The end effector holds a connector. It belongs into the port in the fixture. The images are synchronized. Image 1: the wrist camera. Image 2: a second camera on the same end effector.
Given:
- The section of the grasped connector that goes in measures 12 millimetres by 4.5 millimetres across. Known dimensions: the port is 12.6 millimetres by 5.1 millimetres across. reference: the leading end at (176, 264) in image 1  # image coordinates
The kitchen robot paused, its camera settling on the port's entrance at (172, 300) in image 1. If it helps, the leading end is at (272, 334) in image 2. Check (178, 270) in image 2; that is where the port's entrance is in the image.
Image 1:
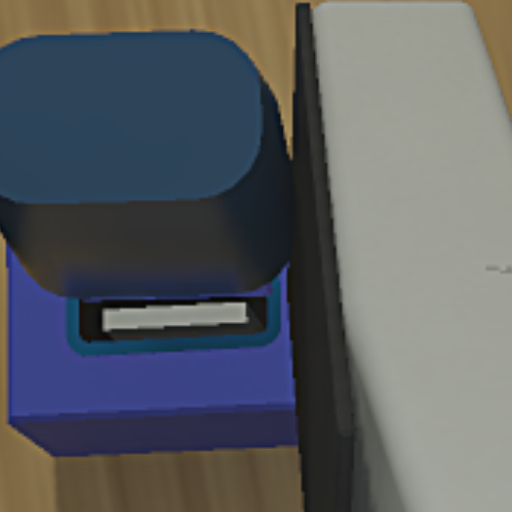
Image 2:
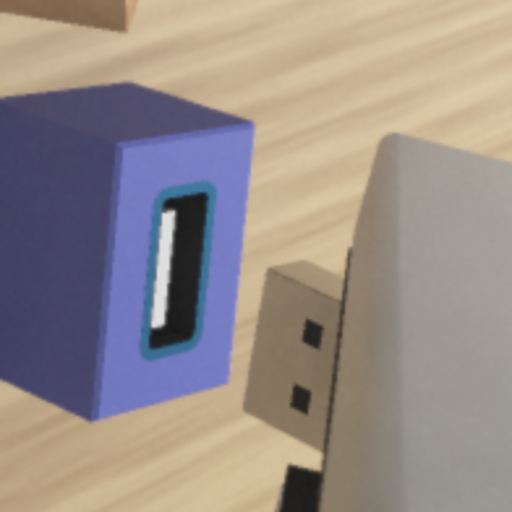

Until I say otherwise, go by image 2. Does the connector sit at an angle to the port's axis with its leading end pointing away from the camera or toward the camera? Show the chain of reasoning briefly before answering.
Leading end at (272, 334)
10 mm back along its center line: (369, 382)
If it were straight, that would be at (369, 373)
The difference has a component of 3.2 px away from the camera
At about 7.92 px/mm, that's 3.2 / 7.92 = 0.4 mm
Its tail end leans asin(0.4 / 10) = 2° that way, so its leading end points toward the camera
So: Toward
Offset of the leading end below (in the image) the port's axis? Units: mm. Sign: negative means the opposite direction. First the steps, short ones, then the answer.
Leading end at (272, 334), port at (178, 270)
Gap along the axis ≈ 10.6 mm
Pushed straight in, it lands at (175, 295)
Its miss has a component of 24.3 px down in the image
Scale that way ≈ 12.61 px/mm
Offset = 24.3 / 12.61 = 1.9 mm
So: +1.9
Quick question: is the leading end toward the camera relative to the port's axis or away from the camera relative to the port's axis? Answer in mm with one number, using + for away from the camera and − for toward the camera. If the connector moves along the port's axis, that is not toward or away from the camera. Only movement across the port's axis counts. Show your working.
Image 2: leading end at (272, 334), port at (178, 270)
Image 1: leading end at (176, 264), port at (172, 300)
Let g be the gap along the axis, d the offset away from image 2's camera, and s the offset downward in image 2
s ≈ 1.9 mm
In image 2 it looks 8.5 mm out along the axis: 0.75 g + 0.66 d = 8.5
In image 1 it looks 1.6 mm across the axis (right is positive): 0.88 d + 0.47 s = 1.6
Solving: g = 10.6 mm, d = 0.8 mm
So: +0.8
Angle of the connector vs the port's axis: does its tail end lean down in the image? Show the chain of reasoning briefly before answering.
Leading end at (272, 334)
10 mm back along its center line: (369, 382)
If it were straight, that would be at (369, 373)
The difference has a component of 8.2 px down in the image
At about 13.56 px/mm, that's 8.2 / 13.56 = 0.6 mm
Its tail end leans asin(0.6 / 10) = 3° that way, so its leading end points up in the image
So: Yes
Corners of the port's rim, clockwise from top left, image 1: (78, 267), (265, 257), (268, 333), (79, 343)
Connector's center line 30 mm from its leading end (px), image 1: (120, 130)
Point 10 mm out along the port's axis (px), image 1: (145, 267)
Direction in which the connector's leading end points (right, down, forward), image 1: [0.11, 0.33, 0.94]
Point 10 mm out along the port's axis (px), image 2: (269, 306)
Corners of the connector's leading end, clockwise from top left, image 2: (264, 266), (304, 257), (279, 400), (239, 411)
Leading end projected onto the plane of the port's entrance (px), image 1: (203, 299)
